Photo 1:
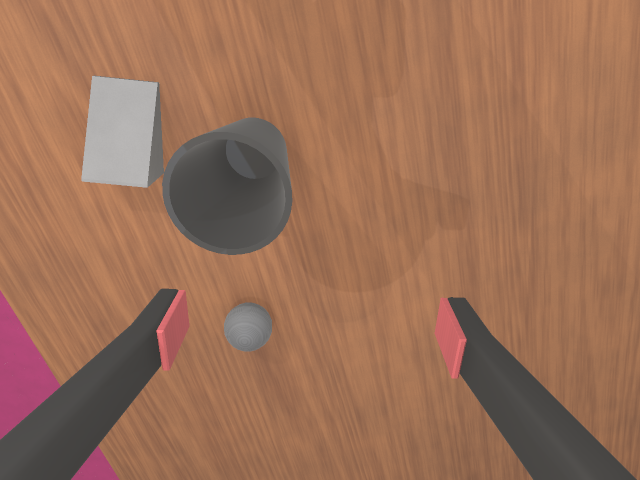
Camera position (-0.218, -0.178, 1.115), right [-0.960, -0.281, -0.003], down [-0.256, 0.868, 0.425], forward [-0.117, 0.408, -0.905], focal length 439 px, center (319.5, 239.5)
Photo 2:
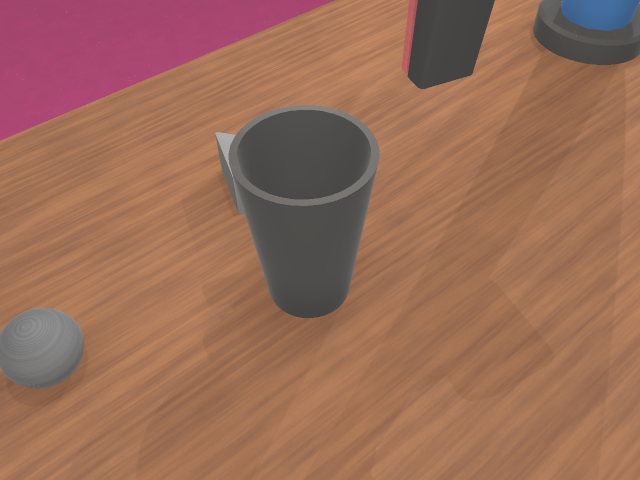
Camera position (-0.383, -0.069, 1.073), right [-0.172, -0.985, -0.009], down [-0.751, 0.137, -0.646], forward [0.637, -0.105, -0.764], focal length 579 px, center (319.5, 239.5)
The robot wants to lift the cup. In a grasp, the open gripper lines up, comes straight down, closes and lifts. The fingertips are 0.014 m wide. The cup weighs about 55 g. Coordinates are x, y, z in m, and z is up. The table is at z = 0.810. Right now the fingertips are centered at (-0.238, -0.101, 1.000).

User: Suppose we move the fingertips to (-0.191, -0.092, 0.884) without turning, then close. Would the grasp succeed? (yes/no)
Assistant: yes

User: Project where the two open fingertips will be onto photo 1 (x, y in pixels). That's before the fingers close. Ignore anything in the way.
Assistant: (158, 182) and (301, 187)

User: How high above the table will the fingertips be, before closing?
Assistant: 0.074 m

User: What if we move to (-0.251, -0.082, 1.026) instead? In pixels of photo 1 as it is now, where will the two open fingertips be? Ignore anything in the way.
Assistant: (197, 425) and (474, 433)

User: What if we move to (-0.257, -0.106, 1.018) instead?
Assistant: (240, 348) and (522, 356)

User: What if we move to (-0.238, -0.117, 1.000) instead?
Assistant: (194, 266) and (455, 274)

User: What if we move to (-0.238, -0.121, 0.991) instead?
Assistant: (205, 240) and (455, 248)
